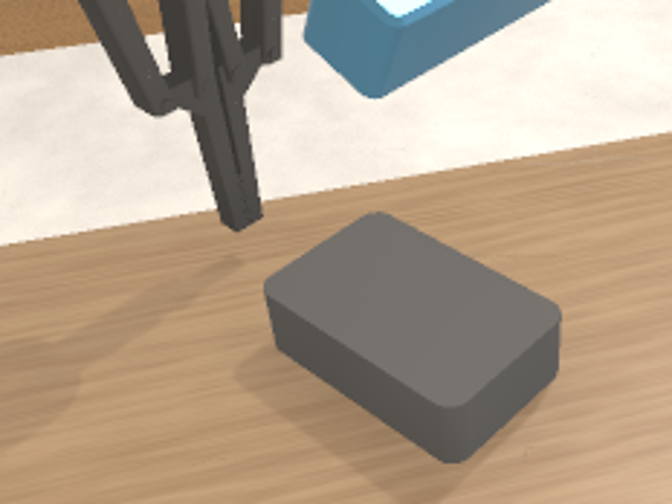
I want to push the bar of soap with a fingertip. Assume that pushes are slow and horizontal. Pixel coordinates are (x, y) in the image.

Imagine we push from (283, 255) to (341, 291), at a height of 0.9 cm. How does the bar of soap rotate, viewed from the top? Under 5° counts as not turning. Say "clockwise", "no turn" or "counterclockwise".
no turn
